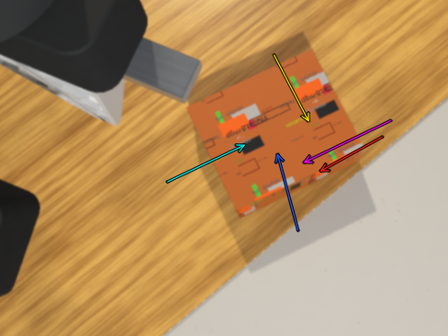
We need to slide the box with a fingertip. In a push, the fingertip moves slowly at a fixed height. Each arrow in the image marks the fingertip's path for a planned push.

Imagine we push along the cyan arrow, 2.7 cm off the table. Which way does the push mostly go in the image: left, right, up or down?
right

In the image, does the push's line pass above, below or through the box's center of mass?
Through it

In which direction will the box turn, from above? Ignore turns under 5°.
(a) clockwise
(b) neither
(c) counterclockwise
b
